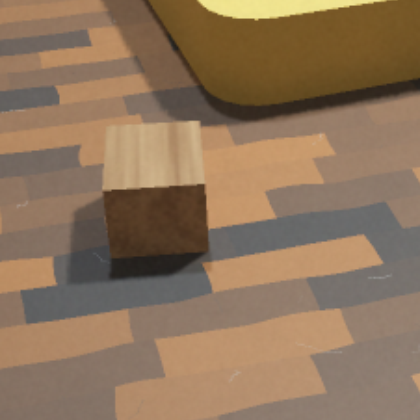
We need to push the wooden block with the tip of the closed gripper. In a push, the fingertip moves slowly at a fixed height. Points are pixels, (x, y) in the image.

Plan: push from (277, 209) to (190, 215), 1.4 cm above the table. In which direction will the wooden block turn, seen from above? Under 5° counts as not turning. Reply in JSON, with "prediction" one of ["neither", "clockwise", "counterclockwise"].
{"prediction": "clockwise"}
